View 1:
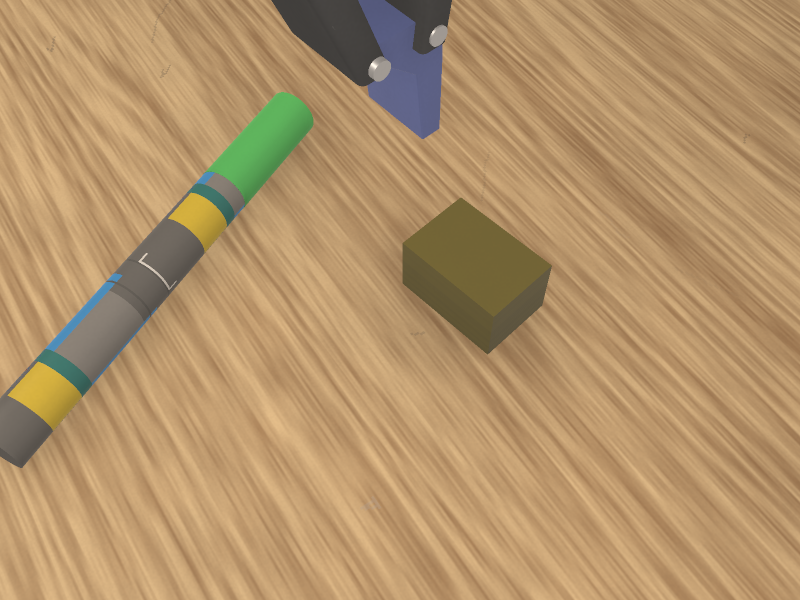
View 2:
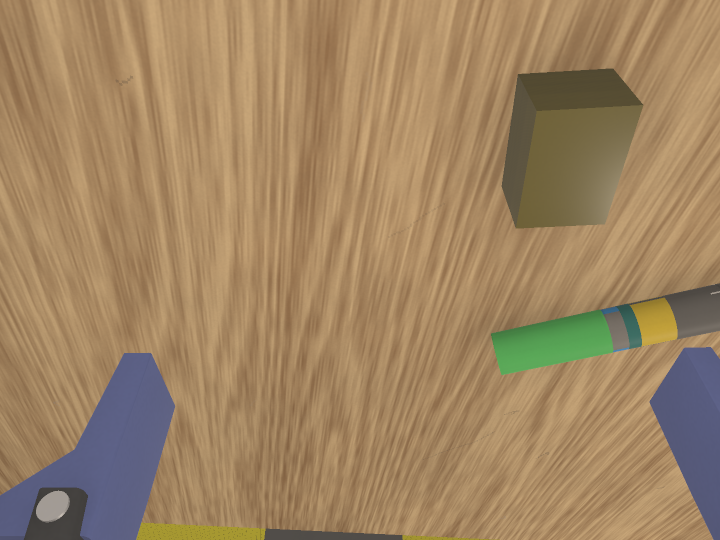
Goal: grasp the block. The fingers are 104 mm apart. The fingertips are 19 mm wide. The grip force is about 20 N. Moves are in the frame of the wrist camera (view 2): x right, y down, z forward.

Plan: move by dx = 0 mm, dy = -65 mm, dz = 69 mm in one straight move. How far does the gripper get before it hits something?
About 49 mm

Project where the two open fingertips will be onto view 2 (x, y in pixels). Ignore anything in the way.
(238, 146) and (548, 141)
